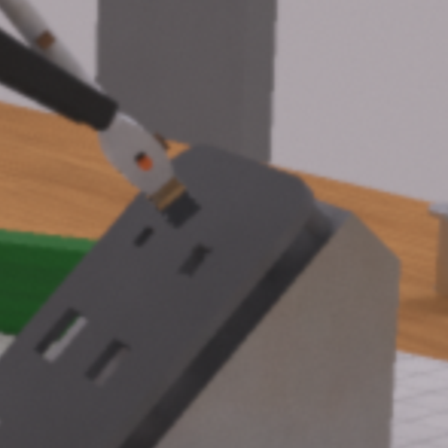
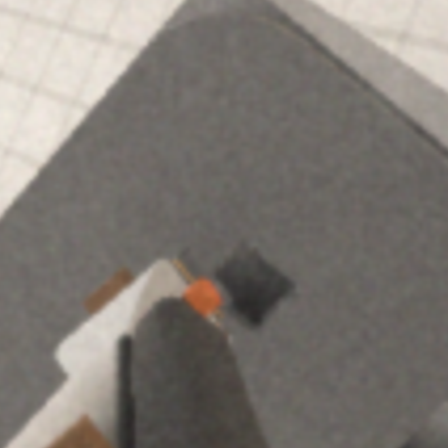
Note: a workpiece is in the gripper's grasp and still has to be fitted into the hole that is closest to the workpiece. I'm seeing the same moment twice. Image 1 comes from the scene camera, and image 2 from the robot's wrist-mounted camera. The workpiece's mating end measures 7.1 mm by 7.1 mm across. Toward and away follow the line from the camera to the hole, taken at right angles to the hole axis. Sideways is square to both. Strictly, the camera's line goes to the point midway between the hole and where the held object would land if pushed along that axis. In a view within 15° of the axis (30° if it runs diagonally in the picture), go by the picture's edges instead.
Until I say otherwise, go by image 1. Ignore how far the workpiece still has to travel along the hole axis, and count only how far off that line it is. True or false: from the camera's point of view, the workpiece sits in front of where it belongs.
False
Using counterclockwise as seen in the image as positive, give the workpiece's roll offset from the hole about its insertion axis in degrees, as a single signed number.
-8
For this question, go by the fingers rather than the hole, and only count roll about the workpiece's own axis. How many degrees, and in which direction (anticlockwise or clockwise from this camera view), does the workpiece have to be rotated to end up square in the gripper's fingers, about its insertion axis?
8°, anticlockwise
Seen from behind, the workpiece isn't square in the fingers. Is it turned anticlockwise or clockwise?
clockwise
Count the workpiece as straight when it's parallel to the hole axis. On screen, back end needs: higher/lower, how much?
Lower, 7°
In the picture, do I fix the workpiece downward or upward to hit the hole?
Fix it downward in the picture.
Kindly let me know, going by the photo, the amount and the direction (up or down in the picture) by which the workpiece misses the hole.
Up, 5.3 mm
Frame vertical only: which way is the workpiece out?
Toward the top
